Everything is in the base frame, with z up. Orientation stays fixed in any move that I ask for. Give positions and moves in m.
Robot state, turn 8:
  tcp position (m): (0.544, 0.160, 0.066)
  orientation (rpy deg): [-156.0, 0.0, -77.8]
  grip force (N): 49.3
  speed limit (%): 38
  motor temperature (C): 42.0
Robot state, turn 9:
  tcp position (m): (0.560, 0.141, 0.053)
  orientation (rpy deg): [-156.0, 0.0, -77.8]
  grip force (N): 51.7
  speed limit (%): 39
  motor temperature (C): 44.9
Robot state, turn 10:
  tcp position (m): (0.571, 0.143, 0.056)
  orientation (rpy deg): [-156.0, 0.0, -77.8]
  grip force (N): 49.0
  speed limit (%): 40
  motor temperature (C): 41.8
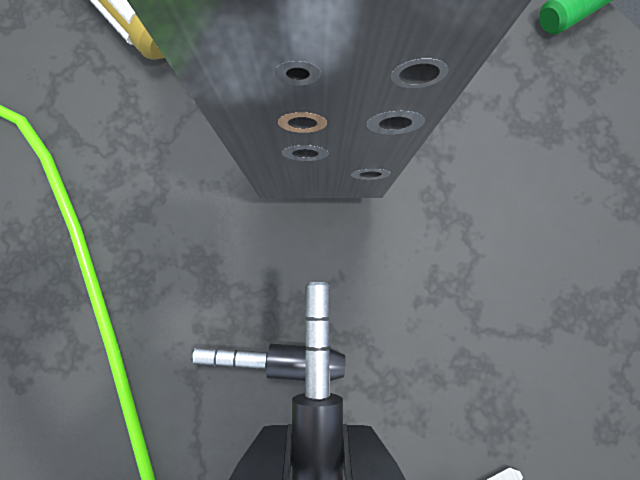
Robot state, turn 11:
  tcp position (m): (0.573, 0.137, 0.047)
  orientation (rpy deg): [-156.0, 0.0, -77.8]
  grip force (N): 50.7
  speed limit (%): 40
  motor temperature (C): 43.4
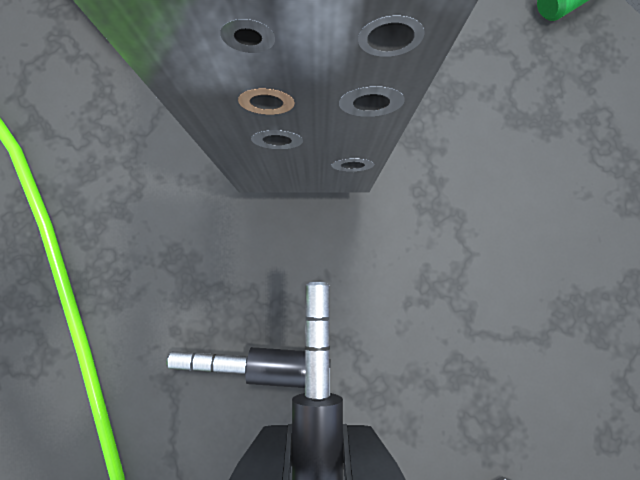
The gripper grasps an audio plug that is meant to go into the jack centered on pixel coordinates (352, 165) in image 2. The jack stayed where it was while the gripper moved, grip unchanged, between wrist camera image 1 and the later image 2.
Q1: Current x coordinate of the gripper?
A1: 0.573 m
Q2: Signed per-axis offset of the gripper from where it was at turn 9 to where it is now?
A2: (0.013, -0.004, -0.006)
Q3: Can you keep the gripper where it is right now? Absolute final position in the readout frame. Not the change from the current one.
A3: (0.573, 0.137, 0.047)
